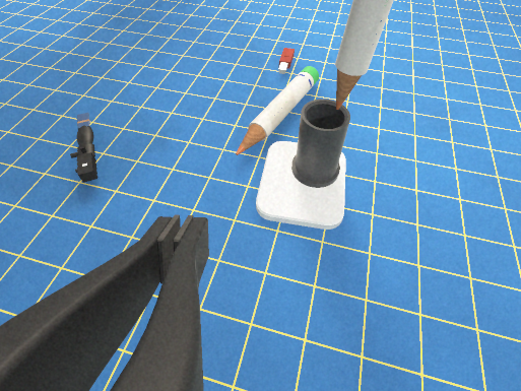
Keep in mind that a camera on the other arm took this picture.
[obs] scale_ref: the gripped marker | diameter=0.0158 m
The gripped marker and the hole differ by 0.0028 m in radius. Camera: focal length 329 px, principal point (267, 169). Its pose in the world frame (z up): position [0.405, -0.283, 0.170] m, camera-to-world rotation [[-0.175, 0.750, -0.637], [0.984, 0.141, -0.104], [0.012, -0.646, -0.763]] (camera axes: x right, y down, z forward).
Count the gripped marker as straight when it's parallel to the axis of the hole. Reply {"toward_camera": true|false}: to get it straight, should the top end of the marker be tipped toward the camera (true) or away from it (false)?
{"toward_camera": true}
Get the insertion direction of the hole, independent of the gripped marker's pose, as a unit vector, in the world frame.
[0.00, 0.00, -1.00]
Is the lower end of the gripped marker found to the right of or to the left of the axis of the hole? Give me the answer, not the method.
right
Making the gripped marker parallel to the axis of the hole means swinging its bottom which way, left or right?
right
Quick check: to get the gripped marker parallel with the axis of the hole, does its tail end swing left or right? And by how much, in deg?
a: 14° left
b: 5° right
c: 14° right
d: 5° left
d
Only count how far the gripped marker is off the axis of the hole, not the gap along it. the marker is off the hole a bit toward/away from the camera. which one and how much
away, 3 mm
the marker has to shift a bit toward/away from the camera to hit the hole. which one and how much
toward, 3 mm
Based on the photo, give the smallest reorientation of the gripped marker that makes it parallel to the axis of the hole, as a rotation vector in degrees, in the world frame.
[5, 1, 0]
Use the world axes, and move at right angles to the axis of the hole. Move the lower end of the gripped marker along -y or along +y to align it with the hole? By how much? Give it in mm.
-y, 6 mm
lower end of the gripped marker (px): (337, 108)
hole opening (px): (325, 114)
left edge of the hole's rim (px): (306, 110)
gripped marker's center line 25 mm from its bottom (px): (350, 68)
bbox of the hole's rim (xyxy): [306, 102, 345, 127]
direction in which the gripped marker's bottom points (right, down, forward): [-0.10, 0.65, 0.75]
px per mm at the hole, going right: 1.8
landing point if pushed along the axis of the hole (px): (336, 112)
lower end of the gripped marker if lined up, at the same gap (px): (326, 110)
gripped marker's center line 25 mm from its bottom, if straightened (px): (346, 68)
